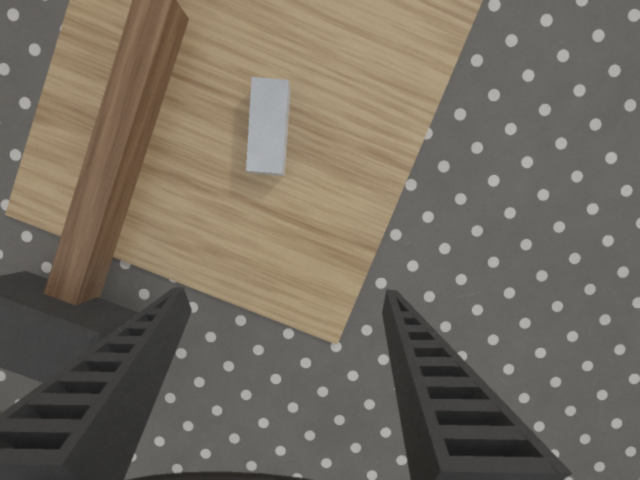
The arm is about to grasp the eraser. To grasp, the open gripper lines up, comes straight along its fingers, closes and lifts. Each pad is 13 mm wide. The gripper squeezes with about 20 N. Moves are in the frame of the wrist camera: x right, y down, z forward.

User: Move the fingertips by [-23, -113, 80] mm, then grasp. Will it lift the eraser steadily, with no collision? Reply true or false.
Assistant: true

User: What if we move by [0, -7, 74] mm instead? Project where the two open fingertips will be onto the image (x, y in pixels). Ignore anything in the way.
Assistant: [240, 265] and [358, 266]

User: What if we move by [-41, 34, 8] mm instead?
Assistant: [95, 379] and [278, 382]

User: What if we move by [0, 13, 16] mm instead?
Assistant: [204, 320] and [376, 323]
